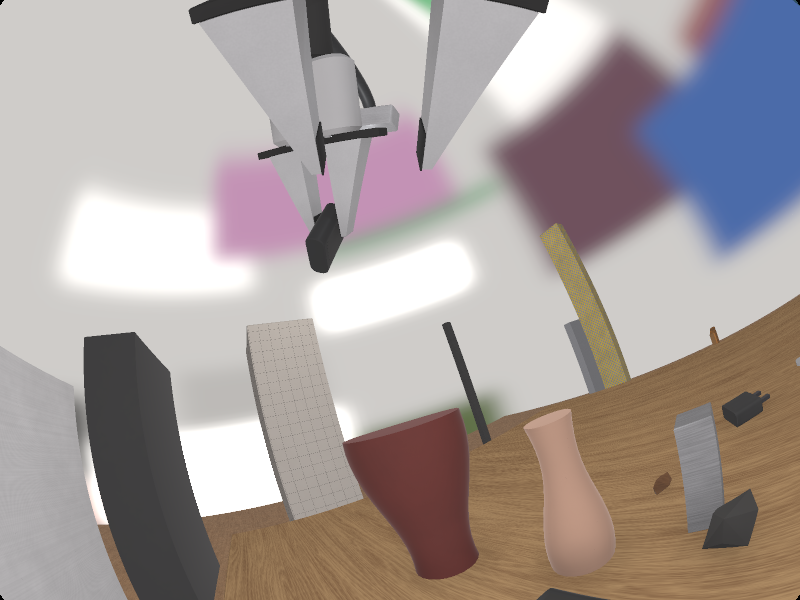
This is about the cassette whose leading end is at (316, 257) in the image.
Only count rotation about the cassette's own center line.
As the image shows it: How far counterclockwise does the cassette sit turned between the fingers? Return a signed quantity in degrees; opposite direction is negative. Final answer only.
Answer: -17
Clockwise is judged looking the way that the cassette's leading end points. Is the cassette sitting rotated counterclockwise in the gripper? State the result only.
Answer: Yes
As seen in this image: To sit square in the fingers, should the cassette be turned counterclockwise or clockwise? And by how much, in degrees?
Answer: Counterclockwise, 17°
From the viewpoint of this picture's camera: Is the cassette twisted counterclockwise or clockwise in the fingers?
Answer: Clockwise
